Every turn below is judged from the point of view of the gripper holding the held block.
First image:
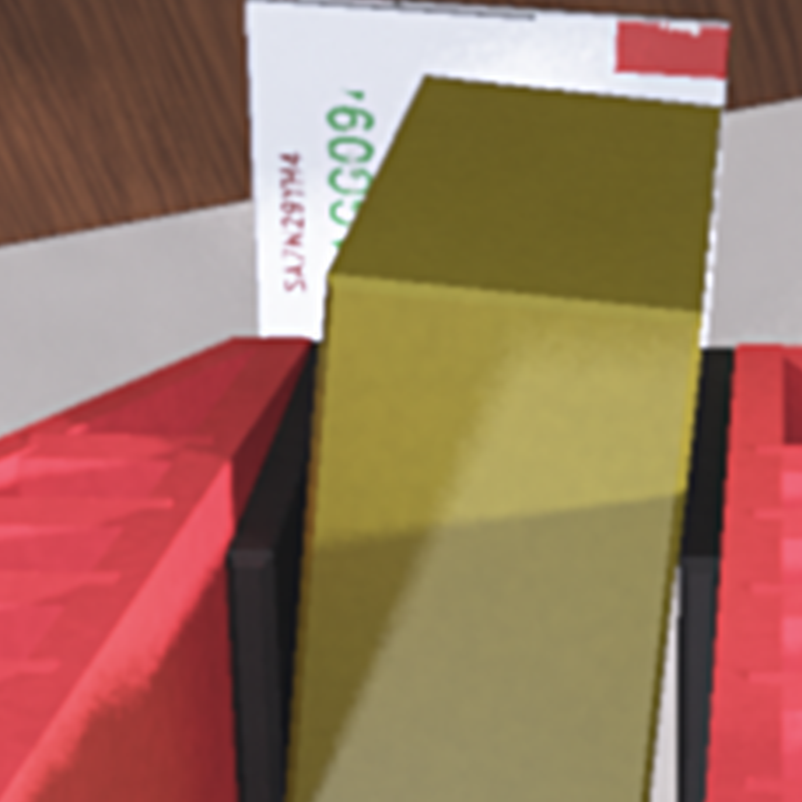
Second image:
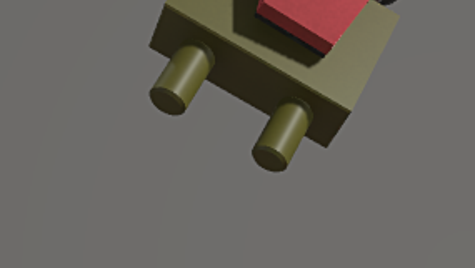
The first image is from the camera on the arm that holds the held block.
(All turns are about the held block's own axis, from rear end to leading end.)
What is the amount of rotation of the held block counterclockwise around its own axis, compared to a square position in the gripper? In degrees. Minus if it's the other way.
-5.3
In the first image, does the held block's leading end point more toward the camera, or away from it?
Away
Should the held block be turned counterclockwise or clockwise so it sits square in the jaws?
Counterclockwise
